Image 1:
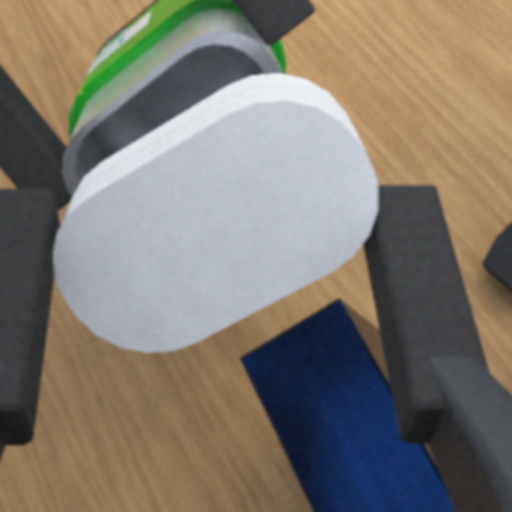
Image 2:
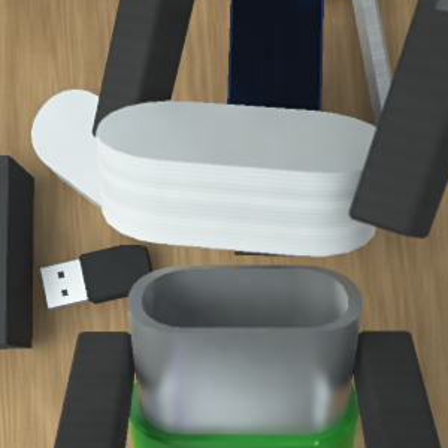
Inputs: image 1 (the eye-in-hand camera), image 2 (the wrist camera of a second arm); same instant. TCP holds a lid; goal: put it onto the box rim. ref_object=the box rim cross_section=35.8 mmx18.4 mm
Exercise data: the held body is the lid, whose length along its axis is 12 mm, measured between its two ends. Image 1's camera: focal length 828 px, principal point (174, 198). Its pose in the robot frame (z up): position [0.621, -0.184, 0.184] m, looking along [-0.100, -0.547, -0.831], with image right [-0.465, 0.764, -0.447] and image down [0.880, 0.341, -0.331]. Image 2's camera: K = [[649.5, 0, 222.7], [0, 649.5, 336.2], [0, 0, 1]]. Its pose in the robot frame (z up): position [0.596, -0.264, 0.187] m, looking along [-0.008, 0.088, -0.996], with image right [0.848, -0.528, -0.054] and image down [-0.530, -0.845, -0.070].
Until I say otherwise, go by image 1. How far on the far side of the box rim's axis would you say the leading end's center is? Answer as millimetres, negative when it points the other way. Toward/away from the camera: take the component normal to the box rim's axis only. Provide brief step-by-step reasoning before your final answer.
Image 1: leading end at (212, 196), box rim at (173, 135)
Image 2: leading end at (239, 212), box rim at (244, 296)
Let g be the gap along the axis, d the offset away from image 1's camera, and s the offset to the right in image 1
s ≈ 5.3 mm
In image 1 it looks 7.9 mm out along the axis: 0.29 g + 0.95 d - 0.07 s = 7.9
In image 2 it looks 12.8 mm out along the axis: 0.83 g + 0.45 d + 0.33 s = 12.8
Solving: g = 10.3 mm, d = 5.6 mm
Answer: 5.6
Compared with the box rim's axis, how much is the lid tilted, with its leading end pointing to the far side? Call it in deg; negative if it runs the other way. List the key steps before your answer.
If it were straight, the lid would be seen about 21° from end-on
It's seen about 23° from end-on
Its rear end leans 23 - 21 = 2° to the far side, so its leading end points to the near side
Answer: -2
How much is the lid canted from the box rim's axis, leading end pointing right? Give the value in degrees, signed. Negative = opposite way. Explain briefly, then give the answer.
Leading end at (212, 196)
10 mm back along its center line: (211, 227)
If it were straight, that would be at (214, 225)
The difference has a component of 2.9 px left
At about 8.1 px/mm, that's 2.9 / 8.1 = 0.4 mm
Its rear end leans asin(0.4 / 10) = 2° that way, so its leading end points right
Answer: 2
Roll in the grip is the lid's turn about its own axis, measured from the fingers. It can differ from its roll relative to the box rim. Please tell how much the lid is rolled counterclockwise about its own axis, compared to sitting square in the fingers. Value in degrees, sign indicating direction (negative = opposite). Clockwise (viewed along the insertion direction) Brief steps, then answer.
Across its leading end, its midline runs from (87, 267) to (348, 118)
Square in the fingers, that would run from (60, 195) to (367, 196)
So it's rolled about 32° counterclockwise
Answer: 32
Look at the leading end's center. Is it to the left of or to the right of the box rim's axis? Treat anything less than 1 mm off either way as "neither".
right
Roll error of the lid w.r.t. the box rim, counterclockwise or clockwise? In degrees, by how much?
6° clockwise
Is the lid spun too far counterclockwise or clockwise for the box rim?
Clockwise
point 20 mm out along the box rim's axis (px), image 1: (170, 183)
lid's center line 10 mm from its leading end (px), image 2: (242, 149)
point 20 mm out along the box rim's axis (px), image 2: (246, 173)
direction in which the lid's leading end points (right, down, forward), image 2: [-0.04, 0.79, 0.61]
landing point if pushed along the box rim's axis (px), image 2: (238, 270)
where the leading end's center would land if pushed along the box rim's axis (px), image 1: (210, 170)
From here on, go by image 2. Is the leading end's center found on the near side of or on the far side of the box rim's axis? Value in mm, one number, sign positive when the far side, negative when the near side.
7.5
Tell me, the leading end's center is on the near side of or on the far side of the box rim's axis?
far side
